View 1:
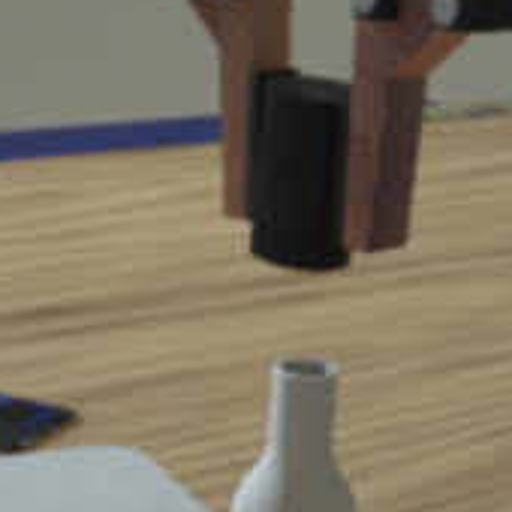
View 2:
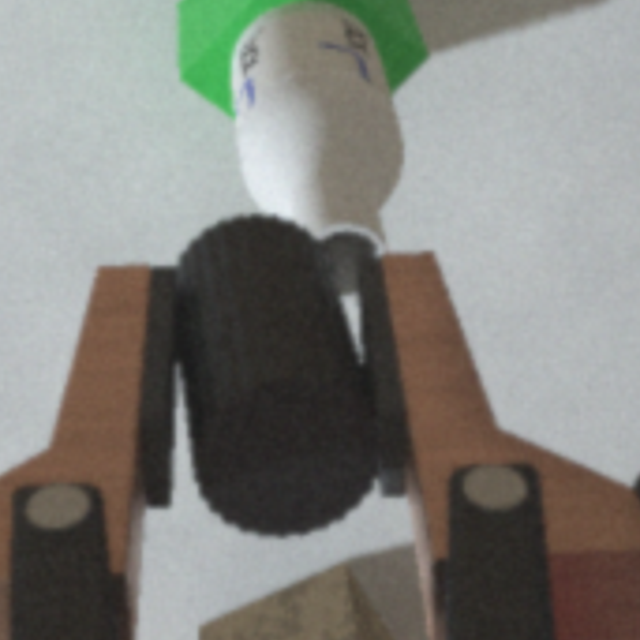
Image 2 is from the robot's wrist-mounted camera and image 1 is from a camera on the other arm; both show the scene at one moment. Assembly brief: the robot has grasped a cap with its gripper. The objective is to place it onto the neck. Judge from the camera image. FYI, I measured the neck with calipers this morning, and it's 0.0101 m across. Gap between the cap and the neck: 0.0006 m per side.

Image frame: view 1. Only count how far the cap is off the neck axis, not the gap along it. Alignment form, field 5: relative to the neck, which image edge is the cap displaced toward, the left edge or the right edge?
Left edge
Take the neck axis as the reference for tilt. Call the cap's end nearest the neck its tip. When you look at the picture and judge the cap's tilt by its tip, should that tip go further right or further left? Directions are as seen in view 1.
The tip should go further right.
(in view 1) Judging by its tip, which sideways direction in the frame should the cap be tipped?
Right
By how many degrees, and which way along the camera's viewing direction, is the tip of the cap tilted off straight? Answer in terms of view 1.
2° away from the camera
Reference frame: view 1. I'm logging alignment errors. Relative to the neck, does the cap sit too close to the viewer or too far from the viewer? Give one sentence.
It sits too far from the viewer.
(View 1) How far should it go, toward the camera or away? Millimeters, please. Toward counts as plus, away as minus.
+12.9 mm
